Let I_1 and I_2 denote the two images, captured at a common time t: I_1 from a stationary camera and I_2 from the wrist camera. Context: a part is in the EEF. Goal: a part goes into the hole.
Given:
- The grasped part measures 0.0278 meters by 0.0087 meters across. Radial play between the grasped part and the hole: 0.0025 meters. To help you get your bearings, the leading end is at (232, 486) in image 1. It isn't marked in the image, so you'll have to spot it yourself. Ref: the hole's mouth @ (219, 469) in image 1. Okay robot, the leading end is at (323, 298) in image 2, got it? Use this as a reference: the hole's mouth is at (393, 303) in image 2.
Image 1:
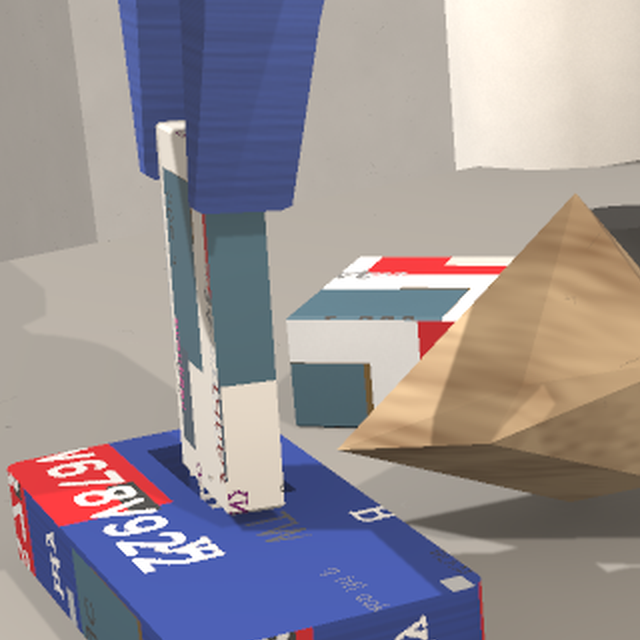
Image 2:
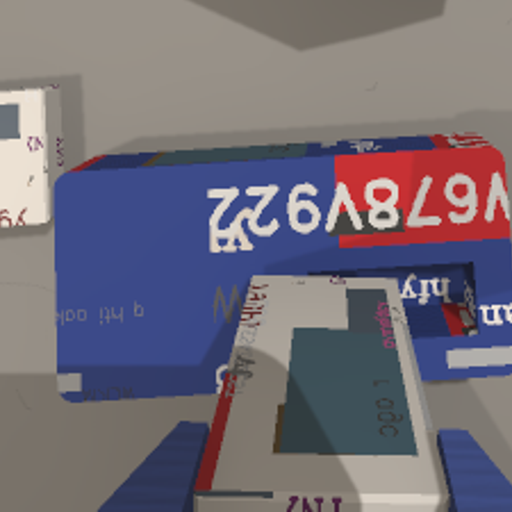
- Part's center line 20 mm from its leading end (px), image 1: (222, 359)
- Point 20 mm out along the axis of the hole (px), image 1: (206, 349)
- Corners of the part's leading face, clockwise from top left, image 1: (187, 466), (234, 459), (280, 507), (230, 515)
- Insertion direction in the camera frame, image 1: [0.06, 0.94, 0.33]
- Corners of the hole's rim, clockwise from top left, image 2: (307, 272), (473, 261), (479, 334), (311, 345)
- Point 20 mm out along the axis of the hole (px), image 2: (402, 357)
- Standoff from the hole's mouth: 1.8 mm
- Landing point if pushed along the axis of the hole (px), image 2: (324, 294)
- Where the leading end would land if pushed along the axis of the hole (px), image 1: (233, 497)

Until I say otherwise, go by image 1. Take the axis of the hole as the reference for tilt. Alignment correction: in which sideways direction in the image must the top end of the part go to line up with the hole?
Left

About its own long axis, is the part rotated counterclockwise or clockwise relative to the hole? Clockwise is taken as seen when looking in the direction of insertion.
Clockwise

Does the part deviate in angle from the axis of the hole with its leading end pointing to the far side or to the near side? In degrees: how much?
Near side, 2°

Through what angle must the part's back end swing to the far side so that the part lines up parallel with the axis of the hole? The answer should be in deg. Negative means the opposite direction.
-2

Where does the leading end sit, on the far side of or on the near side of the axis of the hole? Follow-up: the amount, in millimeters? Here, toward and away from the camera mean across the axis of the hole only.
Near side, 13.5 mm

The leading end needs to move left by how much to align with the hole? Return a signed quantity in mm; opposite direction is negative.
1.8

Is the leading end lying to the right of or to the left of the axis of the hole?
Right
